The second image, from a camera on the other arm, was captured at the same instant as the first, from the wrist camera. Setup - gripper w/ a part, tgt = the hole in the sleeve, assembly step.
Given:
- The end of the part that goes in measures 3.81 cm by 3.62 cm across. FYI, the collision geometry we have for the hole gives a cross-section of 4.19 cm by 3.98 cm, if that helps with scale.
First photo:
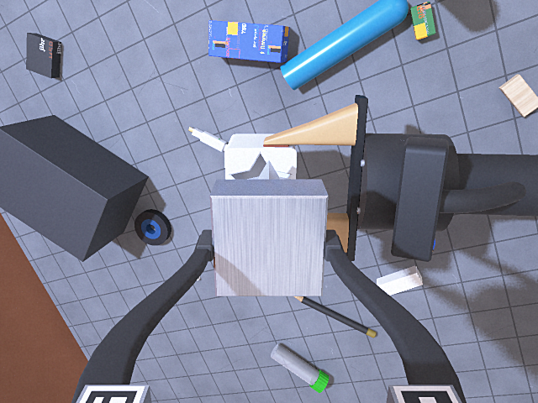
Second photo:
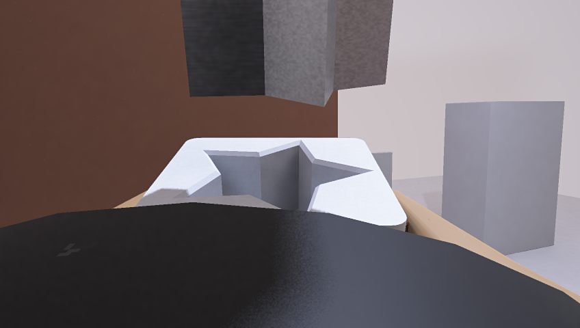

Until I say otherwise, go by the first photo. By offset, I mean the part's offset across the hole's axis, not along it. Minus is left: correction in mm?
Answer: -6 mm
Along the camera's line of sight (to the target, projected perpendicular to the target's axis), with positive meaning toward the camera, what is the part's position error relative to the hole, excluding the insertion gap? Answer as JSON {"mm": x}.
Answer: {"mm": 3}
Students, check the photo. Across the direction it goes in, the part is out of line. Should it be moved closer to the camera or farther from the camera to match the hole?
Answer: Farther
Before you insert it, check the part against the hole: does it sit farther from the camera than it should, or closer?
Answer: Closer
